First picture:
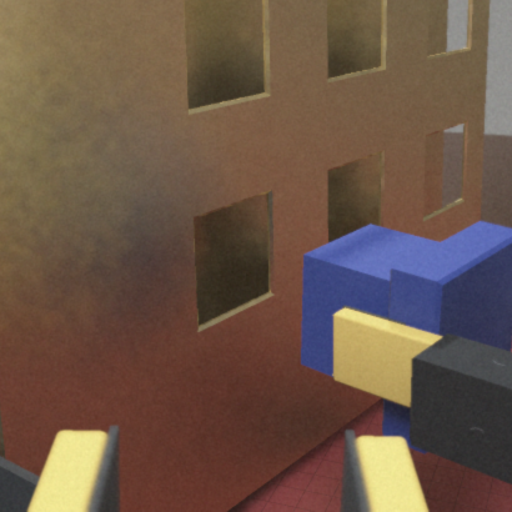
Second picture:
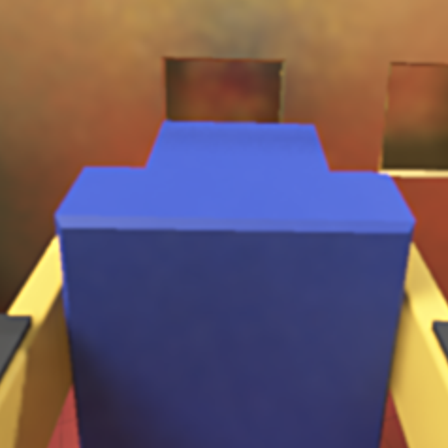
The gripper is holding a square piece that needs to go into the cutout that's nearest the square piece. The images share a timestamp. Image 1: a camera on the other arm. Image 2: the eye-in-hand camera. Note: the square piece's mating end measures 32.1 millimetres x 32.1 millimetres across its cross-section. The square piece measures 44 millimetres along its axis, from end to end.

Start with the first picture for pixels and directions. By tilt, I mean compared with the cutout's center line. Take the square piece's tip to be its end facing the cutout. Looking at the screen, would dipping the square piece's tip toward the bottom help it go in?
Yes
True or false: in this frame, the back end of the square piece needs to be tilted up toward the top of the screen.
True
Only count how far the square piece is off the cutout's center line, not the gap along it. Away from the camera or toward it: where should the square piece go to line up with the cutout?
Toward it
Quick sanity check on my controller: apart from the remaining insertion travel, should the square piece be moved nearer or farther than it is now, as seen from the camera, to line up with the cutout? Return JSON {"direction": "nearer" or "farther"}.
{"direction": "nearer"}
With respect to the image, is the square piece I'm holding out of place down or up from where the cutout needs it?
down
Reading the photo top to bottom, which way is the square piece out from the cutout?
Toward the bottom
